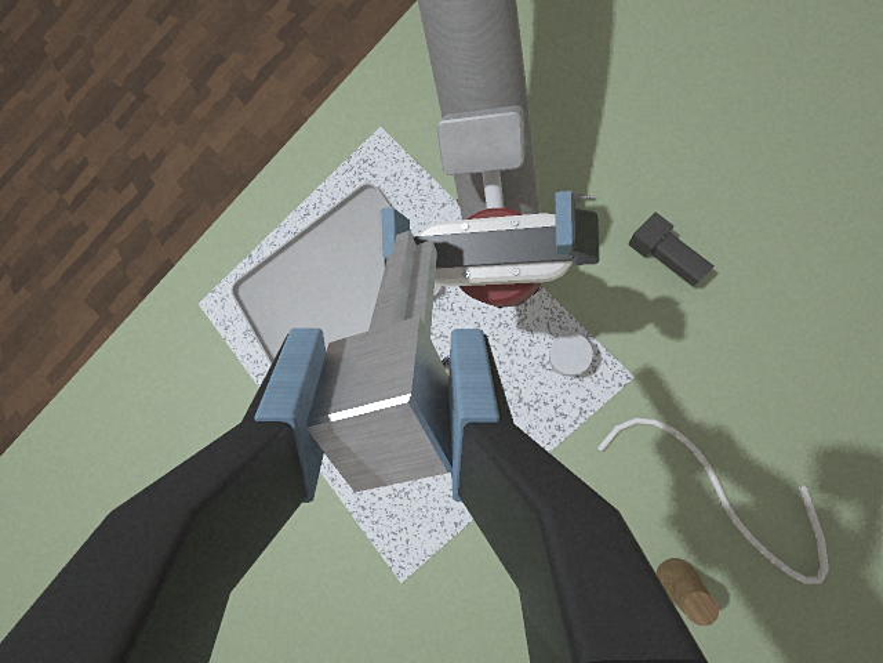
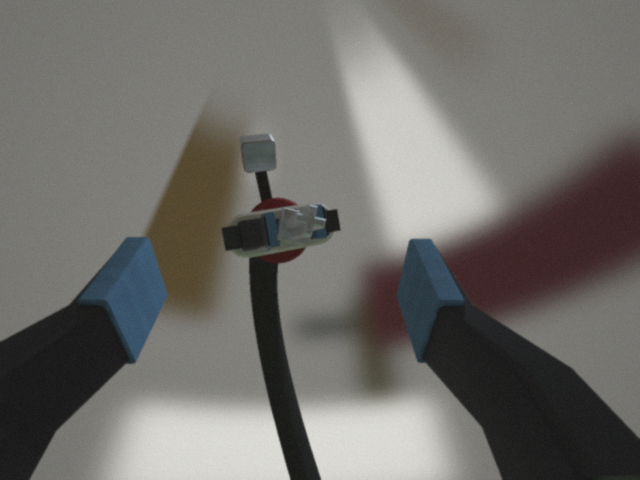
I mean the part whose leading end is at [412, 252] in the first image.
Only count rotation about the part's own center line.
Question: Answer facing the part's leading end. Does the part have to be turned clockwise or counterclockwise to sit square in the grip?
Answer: counterclockwise

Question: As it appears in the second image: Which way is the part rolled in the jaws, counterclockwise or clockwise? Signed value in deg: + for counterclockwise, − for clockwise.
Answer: -22

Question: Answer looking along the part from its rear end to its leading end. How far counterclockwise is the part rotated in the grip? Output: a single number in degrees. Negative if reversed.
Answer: 22

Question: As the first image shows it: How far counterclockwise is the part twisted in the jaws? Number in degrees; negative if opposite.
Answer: 22

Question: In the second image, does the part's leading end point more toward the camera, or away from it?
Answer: toward
